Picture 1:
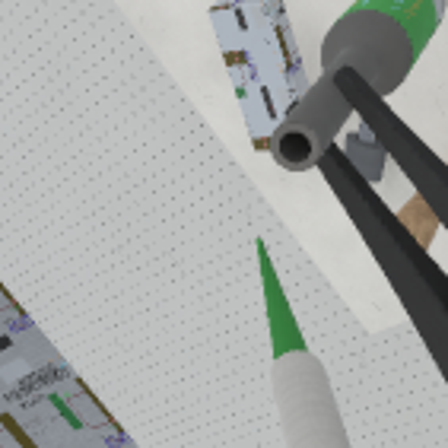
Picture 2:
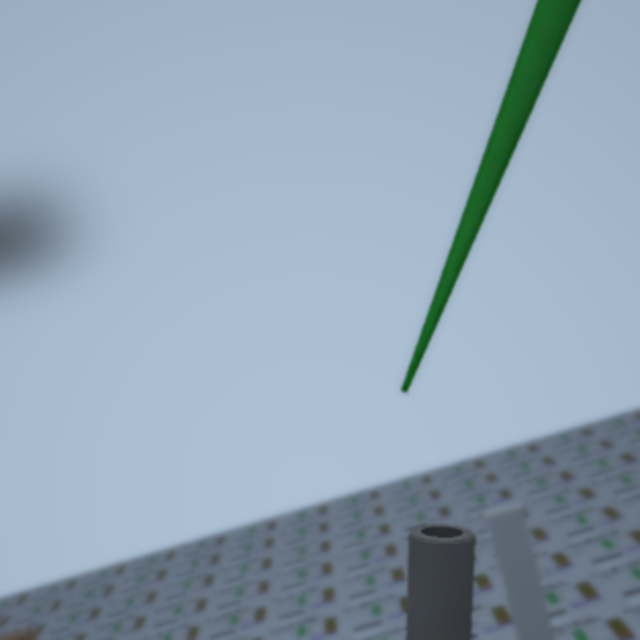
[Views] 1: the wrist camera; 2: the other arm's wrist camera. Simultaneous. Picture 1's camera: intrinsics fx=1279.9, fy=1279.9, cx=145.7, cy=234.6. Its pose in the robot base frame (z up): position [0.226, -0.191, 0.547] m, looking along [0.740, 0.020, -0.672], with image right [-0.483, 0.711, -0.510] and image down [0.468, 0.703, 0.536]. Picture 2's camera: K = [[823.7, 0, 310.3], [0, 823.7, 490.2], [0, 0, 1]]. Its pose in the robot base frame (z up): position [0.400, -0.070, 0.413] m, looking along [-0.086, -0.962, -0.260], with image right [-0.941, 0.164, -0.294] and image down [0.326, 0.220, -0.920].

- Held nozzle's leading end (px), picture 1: (258, 240)
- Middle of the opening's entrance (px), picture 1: (294, 147)
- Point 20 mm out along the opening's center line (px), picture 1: (265, 185)
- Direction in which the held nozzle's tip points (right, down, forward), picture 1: [-0.01, -0.31, 0.95]
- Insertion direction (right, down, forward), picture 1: [0.34, -0.37, 0.86]
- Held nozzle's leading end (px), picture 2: (403, 391)
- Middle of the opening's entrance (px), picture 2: (442, 531)
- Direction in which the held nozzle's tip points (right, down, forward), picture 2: [-0.32, 0.88, 0.36]
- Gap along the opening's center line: 21 mm
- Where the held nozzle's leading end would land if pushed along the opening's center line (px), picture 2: (400, 546)
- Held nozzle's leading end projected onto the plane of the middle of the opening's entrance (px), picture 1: (289, 197)
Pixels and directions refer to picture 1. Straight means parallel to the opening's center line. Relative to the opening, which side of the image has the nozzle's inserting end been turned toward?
Left
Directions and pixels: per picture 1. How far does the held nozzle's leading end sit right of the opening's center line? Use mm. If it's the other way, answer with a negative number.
-1
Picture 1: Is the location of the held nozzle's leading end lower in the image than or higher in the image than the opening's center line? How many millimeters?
Lower, 10 mm
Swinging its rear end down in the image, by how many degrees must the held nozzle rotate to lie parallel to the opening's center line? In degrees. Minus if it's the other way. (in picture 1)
5
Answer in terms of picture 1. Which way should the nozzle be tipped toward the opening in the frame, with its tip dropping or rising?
rising
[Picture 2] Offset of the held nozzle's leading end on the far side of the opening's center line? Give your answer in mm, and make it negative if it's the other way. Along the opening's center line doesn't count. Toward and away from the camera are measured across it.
-8
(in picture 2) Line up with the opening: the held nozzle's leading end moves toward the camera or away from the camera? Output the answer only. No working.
Away
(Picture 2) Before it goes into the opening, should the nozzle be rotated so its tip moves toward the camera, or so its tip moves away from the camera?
It should be rotated so its tip moves toward the camera.
